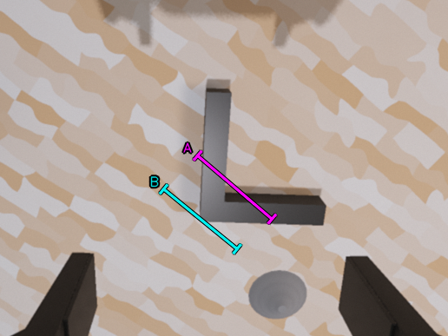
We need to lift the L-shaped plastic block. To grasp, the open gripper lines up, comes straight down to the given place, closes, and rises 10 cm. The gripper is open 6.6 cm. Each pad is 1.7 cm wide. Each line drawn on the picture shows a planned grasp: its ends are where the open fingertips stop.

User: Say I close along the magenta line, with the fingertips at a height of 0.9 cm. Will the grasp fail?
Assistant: Yes.
